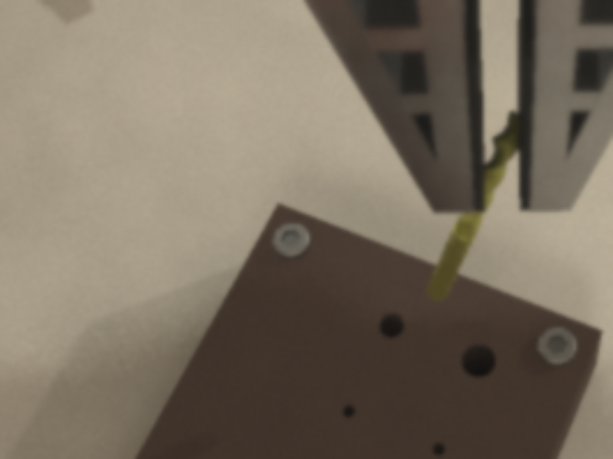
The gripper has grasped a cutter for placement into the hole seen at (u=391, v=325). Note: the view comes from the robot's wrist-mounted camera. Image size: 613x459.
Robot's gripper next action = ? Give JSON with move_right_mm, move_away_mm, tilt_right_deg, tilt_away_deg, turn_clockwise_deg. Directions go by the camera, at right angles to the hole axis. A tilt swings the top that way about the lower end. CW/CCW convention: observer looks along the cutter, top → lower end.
{"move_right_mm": -7.7, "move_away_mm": 2.8, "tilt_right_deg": -11, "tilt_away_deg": 5, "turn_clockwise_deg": 0}

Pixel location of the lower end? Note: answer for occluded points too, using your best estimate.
x=437, y=291

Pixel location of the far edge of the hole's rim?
x=389, y=314

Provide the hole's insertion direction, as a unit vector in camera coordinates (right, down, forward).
[0.00, 0.45, 0.89]

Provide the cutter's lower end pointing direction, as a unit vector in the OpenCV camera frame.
[-0.20, 0.40, 0.90]

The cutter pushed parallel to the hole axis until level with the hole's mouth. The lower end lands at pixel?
x=442, y=332

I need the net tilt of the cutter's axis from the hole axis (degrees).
12
